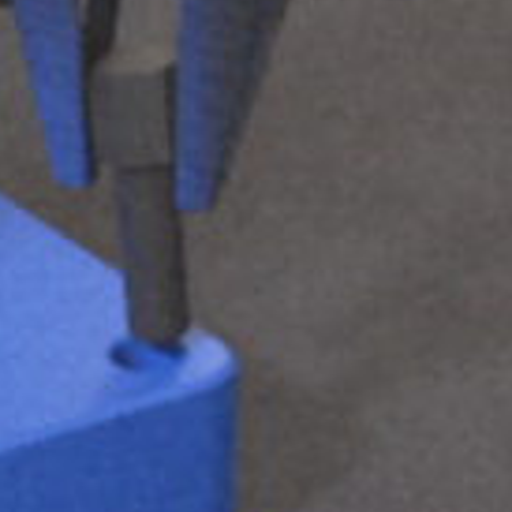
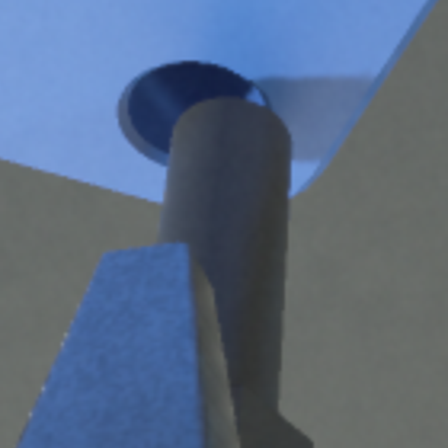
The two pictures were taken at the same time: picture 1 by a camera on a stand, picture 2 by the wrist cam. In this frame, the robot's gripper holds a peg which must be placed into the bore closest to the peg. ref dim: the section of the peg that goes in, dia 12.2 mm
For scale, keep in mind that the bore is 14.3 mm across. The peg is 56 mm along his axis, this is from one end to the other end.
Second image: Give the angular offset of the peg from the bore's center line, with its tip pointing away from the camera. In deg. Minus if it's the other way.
5
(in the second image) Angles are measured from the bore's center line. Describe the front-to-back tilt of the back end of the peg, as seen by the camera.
Leaning toward the camera
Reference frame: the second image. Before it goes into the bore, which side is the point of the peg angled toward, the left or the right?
It's angled toward the right.
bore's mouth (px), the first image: (148, 352)
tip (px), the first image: (159, 333)
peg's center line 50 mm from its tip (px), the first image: (137, 88)
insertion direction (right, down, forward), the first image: [-0.02, 0.92, 0.39]
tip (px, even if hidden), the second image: (232, 139)
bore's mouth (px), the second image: (196, 120)
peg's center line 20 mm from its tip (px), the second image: (218, 286)
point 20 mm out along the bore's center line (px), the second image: (183, 276)
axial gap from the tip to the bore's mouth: 0.3 cm
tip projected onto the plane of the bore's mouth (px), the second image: (234, 120)
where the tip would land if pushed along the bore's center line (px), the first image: (159, 345)
